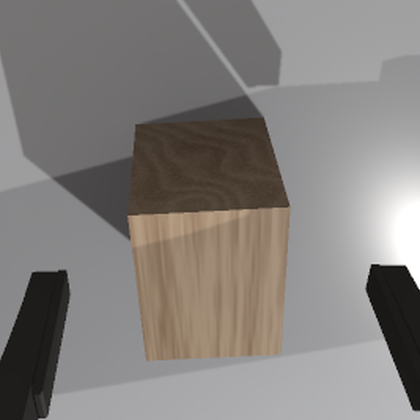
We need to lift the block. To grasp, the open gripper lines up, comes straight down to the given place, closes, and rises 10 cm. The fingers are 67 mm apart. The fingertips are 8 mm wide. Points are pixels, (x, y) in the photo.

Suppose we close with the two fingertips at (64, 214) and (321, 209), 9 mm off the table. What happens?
It's held firmly, and lifts cleanly.
